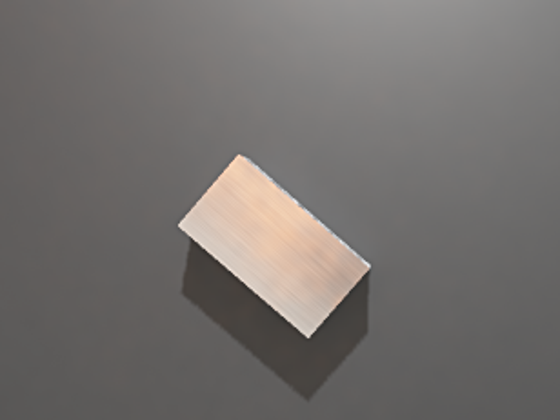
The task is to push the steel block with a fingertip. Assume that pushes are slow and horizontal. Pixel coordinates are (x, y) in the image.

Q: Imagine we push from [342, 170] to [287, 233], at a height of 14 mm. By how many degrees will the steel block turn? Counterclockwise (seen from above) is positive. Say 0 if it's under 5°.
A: 0
